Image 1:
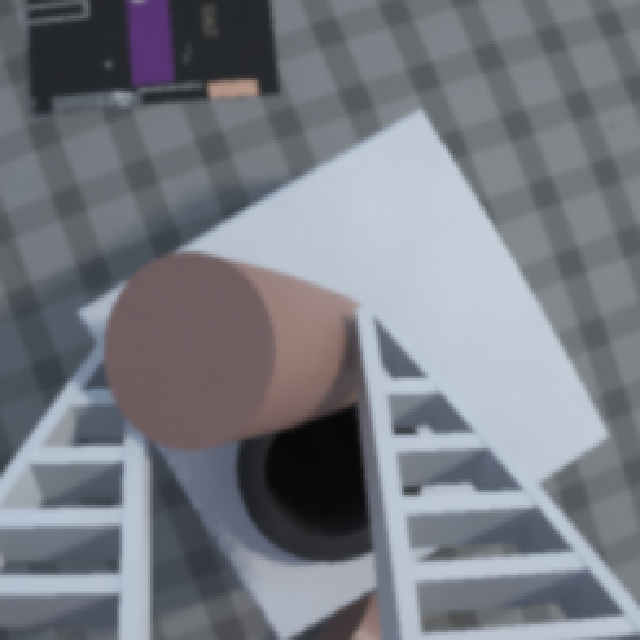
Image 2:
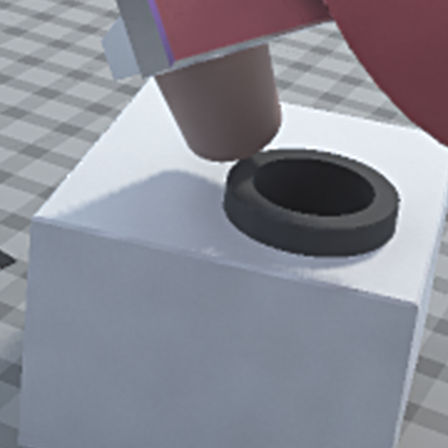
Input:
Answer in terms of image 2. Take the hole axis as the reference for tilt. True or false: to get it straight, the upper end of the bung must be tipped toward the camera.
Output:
False
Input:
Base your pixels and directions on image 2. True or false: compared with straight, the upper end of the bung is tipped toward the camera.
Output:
True
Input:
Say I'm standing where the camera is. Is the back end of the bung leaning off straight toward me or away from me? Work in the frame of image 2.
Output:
Toward
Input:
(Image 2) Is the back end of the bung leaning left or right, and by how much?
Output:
Left, 18°
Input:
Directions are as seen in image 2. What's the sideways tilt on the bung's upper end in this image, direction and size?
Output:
Left, 18°
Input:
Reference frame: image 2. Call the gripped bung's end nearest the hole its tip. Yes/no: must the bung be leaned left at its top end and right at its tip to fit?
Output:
no
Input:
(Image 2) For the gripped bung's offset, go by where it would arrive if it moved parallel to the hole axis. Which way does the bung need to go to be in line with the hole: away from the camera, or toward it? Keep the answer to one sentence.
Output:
It needs to go toward the camera.
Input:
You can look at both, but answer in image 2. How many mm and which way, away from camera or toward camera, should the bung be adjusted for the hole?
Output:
10.7 mm toward the camera.
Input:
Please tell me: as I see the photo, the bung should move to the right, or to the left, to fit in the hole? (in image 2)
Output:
To the right
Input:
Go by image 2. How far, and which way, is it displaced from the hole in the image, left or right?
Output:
15.3 mm left
